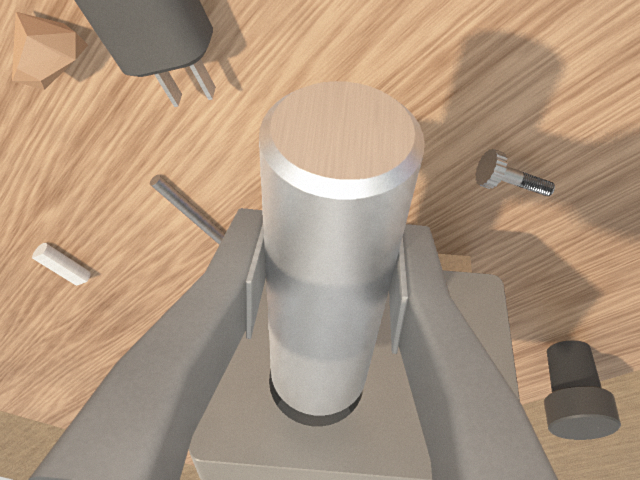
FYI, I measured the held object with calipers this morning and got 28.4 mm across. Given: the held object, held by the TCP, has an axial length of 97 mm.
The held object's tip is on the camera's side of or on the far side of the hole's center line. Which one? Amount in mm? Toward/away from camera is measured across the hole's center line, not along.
camera's side, 5.0 mm

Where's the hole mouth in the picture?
[316, 379]

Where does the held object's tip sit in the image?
[318, 371]

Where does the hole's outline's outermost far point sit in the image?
[320, 337]

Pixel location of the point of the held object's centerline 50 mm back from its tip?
[327, 279]

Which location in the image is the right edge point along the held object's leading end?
[359, 375]

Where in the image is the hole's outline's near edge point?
[312, 426]

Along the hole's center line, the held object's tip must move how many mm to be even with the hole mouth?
17.1 mm

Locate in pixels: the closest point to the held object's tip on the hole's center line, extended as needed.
[318, 356]

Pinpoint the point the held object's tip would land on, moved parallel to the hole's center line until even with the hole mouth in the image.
[316, 394]

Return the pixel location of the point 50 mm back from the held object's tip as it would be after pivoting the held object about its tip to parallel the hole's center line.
[327, 279]

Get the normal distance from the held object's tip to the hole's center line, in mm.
5.0 mm
